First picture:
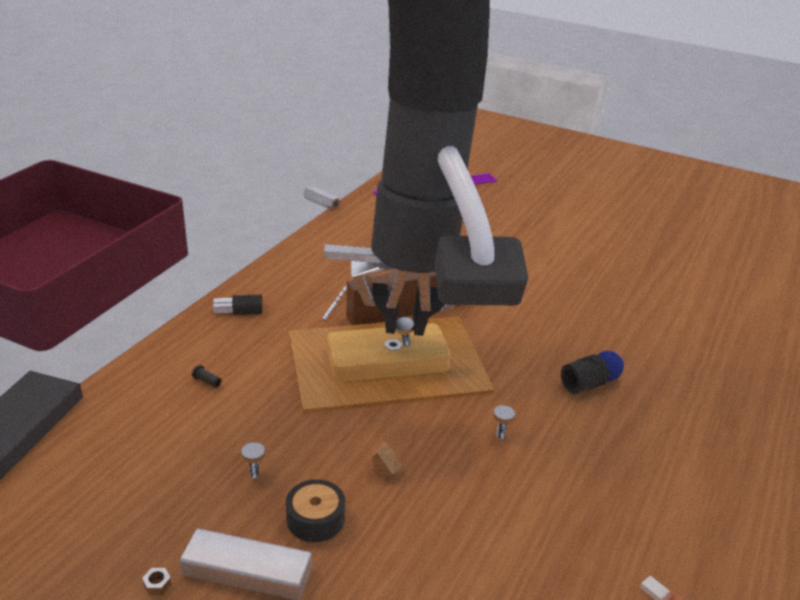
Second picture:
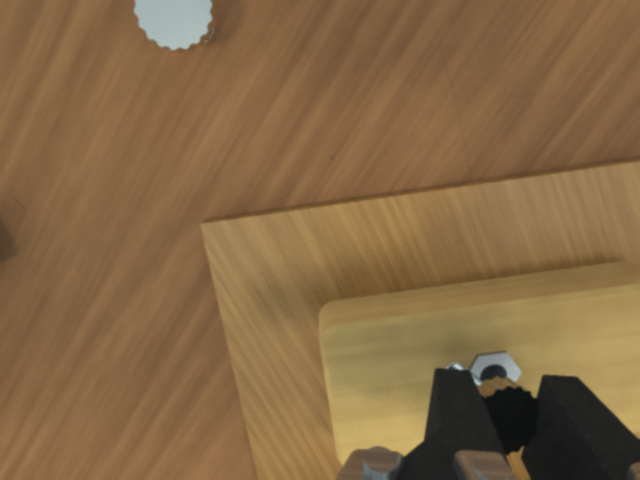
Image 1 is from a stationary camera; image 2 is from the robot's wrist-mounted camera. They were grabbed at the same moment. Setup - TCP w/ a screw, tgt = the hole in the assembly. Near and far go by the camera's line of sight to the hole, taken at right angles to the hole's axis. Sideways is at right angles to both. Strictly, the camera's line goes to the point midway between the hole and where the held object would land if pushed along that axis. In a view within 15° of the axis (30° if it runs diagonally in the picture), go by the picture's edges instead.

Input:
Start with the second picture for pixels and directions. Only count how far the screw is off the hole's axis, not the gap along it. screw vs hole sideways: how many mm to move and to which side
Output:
8 mm, right
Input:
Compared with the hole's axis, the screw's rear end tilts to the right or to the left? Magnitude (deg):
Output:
Right, 12.9°
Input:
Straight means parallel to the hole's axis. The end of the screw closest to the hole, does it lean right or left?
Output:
It leans left.
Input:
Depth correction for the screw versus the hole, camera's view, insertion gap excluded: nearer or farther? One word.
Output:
farther
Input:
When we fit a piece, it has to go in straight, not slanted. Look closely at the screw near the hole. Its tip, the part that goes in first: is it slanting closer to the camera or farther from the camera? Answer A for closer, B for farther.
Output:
B
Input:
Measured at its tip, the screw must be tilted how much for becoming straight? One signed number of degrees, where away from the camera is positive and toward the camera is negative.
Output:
-2.9°
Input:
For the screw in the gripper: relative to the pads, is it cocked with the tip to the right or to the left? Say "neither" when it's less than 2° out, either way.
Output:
Left
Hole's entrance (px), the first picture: (393, 344)
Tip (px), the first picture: (406, 344)
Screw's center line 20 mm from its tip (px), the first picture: (404, 325)
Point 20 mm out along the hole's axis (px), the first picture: (394, 322)
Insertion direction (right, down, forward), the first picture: [-0.05, 0.82, 0.56]
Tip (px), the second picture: (454, 373)
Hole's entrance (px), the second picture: (493, 376)
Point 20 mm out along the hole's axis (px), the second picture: (533, 434)
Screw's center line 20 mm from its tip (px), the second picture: (503, 417)
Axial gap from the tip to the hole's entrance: 1 mm
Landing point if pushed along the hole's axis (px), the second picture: (453, 372)
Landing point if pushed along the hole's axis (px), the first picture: (406, 345)
